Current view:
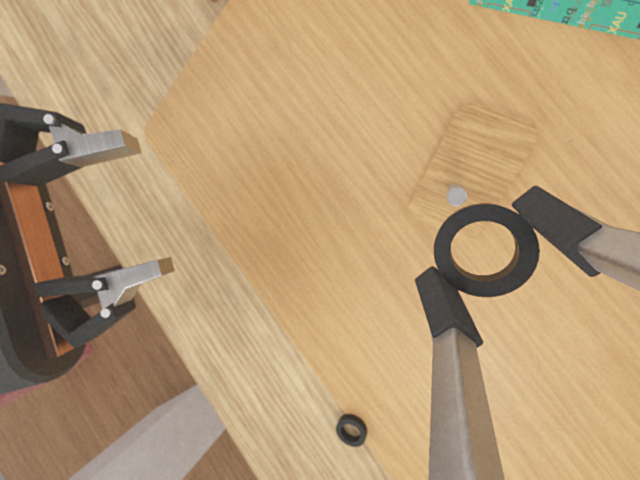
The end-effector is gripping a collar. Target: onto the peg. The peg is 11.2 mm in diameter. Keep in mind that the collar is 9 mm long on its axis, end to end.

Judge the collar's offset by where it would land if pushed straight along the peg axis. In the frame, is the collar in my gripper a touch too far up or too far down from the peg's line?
down
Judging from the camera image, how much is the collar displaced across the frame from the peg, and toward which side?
8 mm toward the right
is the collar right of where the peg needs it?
yes
